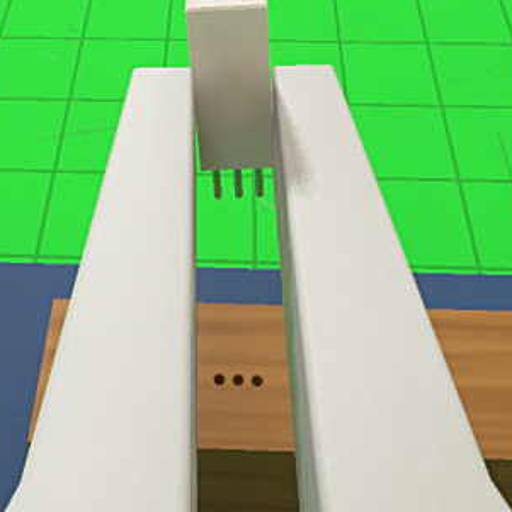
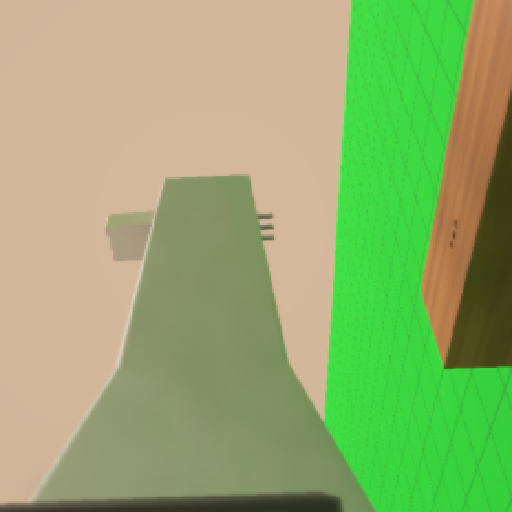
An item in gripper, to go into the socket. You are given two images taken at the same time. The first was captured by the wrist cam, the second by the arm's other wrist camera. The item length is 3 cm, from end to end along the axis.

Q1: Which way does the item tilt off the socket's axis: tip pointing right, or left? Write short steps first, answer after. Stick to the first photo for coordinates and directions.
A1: Tip at (238, 195)
20 mm back along its center line: (230, 70)
If it were straight, that would be at (238, 72)
The difference has a component of 7.9 px left
At about 8.97 px/mm, that's 7.9 / 8.97 = 0.9 mm
Its tail end leans asin(0.9 / 20) = 3° that way, so its tip points right
Final answer: right
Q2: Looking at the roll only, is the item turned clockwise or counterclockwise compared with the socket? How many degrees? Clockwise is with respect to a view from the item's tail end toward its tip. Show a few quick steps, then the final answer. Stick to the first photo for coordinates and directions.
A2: Across its tip, its midline runs from (214, 196) to (263, 194)
Matched to the socket, that would run from (214, 195) to (263, 194)
So it's rolled about 2° counterclockwise
Final answer: counterclockwise, 2°
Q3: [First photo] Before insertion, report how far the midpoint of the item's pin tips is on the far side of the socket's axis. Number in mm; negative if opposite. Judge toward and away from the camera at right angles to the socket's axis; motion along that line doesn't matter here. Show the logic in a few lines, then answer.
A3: The first photo: tip at (238, 195), socket at (238, 380)
The second photo: tip at (273, 226), socket at (453, 234)
Let g be the gap along the axis, d the offset away from the first photo's camera, and s the offset to the right in the first photo
s ≈ 0.2 mm
In the first photo it looks 20.0 mm out along the axis: 0.52 g + 0.85 d = 20.0
In the second photo it looks 30.9 mm out along the axis: 0.96 g + 0.2 d - 0.19 s = 30.9
Solving: g = 31.3 mm, d = 4.4 mm
Final answer: 4.4
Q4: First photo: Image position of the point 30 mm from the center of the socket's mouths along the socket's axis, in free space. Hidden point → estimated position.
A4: (237, 231)
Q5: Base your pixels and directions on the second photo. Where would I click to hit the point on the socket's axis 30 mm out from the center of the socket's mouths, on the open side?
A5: (282, 243)
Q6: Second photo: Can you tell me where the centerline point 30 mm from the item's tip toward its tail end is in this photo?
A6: (112, 238)
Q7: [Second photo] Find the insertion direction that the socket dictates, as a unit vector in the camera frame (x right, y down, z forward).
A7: [1.00, -0.05, -0.05]
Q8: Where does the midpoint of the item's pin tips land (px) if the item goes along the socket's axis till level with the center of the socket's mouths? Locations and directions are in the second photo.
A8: (447, 217)
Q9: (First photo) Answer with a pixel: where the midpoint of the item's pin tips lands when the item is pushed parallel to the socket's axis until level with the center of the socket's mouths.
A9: (239, 349)
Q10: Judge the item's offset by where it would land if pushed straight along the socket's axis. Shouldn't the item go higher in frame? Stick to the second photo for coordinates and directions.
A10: No
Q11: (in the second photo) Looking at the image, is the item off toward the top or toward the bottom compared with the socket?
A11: It's off toward the top of the image.
